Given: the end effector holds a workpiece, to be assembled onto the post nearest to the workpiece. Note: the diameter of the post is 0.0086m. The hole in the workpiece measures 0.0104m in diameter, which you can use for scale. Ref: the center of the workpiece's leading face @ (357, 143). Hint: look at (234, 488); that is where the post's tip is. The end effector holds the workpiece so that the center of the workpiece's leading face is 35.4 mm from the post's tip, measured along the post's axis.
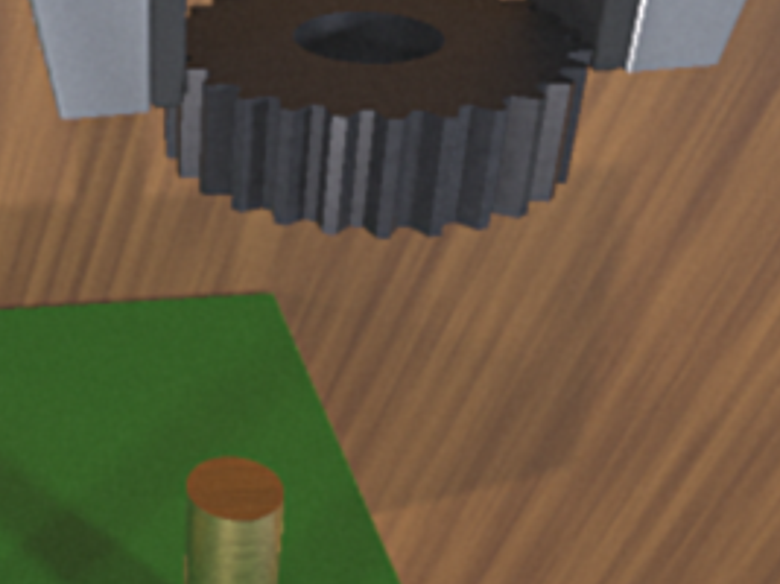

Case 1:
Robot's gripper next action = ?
Move the workpiece 0.76 cm left. Then slide it straight on.
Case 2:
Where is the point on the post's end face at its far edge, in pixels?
(238, 457)
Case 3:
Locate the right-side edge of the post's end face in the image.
(284, 494)
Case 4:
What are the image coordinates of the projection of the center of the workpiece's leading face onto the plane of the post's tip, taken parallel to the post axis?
(323, 497)
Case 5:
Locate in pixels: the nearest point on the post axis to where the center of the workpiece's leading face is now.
(252, 140)
